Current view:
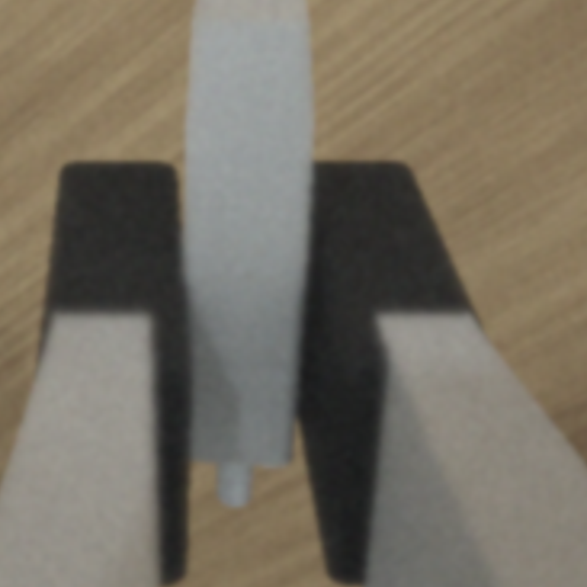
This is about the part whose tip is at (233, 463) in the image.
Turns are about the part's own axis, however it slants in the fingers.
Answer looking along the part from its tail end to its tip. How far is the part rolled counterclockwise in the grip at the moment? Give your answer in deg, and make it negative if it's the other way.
-4
